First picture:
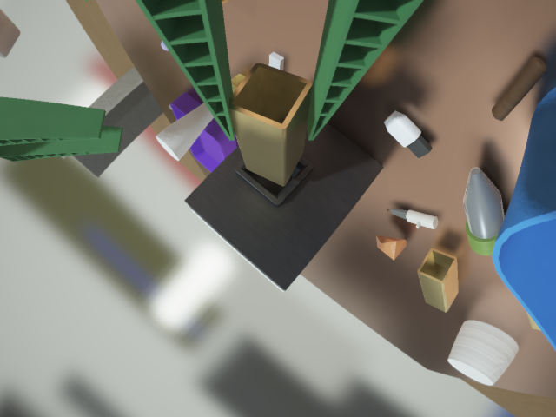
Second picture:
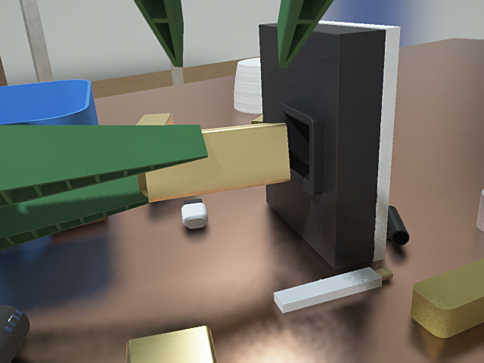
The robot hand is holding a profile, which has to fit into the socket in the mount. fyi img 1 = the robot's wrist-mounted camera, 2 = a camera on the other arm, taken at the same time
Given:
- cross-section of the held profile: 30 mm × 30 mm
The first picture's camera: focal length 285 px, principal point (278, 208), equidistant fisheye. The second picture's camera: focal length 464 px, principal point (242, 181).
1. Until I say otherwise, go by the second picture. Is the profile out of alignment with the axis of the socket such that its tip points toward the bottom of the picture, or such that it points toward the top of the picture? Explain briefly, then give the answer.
Tip at (276, 151)
30 mm back along its center line: (223, 157)
If it were straight, that would be at (222, 160)
The difference has a component of 2.6 px toward the top of the picture
At about 1.94 px/mm, that's 2.6 / 1.94 = 1.3 mm
Its back end leans asin(1.3 / 30) = 2° that way, so its tip points toward the bottom of the picture
Answer: Down
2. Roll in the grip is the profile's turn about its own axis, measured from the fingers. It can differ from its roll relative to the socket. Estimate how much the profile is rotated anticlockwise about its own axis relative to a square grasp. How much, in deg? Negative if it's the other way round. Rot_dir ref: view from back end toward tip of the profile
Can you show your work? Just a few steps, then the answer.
Across its tip, its midline runs from (274, 123) to (278, 178)
Square in the fingers, that would run from (268, 126) to (283, 176)
So it's rolled about 28° clockwise
Answer: -28
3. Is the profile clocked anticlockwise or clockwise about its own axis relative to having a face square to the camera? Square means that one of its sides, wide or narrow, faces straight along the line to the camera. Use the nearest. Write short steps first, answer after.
Across its tip, its midline runs from (274, 123) to (278, 178)
Square to the camera, that would run from (272, 123) to (279, 178)
So it's rolled about 6° clockwise
Answer: Clockwise
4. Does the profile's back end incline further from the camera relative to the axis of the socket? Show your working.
Tip at (276, 151)
30 mm back along its center line: (223, 157)
If it were straight, that would be at (222, 160)
The difference has a component of 0.7 px nearer to the camera
At about 0.5 px/mm, that's 0.7 / 0.5 = 1.4 mm
Its back end leans asin(1.4 / 30) = 3° that way, so its tip points further from the camera
Answer: No
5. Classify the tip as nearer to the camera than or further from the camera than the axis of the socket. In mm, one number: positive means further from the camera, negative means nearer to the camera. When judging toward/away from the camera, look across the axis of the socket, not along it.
-0.2
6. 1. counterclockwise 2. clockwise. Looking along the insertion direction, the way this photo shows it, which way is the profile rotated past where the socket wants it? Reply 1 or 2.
1
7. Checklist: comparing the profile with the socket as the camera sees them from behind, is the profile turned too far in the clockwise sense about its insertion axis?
No
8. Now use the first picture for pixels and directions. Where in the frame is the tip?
(274, 159)
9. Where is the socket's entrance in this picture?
(274, 166)
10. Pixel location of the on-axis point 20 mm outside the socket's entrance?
(275, 153)
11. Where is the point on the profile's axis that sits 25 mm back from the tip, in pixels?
(273, 141)
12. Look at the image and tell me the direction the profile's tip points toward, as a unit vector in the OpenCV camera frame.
[0.02, 0.25, 0.97]
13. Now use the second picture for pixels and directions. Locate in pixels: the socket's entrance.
(294, 147)
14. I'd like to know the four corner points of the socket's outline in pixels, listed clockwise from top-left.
(282, 114), (307, 127), (307, 183), (283, 165)
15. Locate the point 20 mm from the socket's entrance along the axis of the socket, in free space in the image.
(260, 153)
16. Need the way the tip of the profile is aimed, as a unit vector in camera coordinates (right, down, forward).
[0.93, -0.14, 0.34]
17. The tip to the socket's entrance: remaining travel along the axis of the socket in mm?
11.0 mm
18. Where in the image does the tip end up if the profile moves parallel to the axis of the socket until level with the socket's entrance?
(294, 147)
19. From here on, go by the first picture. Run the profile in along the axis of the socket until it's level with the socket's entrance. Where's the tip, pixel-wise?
(274, 165)
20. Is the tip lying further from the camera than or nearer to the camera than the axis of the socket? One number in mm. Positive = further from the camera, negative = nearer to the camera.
+0.1
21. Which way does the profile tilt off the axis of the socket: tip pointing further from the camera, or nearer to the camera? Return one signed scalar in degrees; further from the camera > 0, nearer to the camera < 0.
+2
